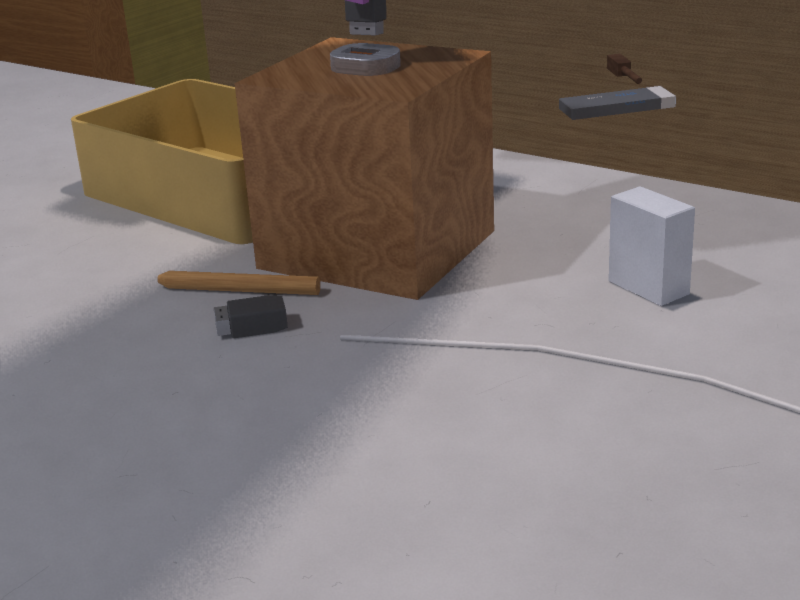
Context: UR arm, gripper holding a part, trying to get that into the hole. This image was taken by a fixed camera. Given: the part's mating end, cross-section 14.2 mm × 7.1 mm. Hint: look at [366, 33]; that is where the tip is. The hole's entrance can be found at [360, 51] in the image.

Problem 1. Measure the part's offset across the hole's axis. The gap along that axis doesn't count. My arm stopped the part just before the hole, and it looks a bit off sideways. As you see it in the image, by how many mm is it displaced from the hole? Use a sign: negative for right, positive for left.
-3.3 mm
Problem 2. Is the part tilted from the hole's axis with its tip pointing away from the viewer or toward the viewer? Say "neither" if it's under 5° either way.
toward
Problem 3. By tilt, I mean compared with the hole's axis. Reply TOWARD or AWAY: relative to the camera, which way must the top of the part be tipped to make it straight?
TOWARD
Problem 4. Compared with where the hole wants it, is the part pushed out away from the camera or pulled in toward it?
Pushed out
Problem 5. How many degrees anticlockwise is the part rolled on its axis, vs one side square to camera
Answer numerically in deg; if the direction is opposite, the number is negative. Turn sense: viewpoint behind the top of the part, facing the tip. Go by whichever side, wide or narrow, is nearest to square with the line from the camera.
-34
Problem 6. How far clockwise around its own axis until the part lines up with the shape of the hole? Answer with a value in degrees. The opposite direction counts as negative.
-4
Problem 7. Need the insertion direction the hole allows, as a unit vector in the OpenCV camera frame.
[0.05, 0.89, 0.45]
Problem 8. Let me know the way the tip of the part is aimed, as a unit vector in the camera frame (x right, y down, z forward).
[0.03, 0.94, 0.34]
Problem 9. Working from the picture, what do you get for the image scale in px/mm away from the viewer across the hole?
0.6
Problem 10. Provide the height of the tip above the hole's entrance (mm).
6.2 mm
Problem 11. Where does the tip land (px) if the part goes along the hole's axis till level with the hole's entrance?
[367, 47]
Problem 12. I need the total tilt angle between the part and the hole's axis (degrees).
7°
